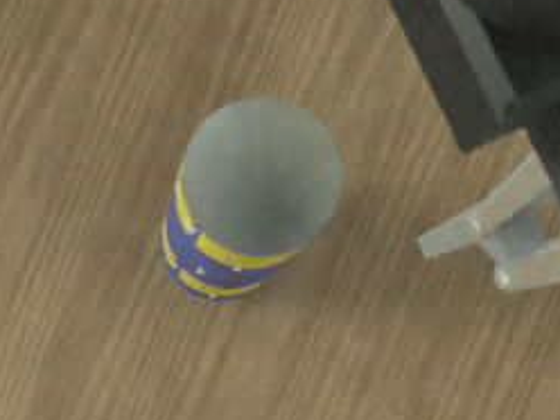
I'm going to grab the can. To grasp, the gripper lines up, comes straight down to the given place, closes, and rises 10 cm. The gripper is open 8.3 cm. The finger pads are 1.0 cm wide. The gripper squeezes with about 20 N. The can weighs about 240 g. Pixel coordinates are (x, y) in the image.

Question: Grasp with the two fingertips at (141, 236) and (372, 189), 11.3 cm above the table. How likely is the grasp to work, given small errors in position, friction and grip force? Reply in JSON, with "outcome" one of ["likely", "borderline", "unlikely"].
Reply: {"outcome": "likely"}
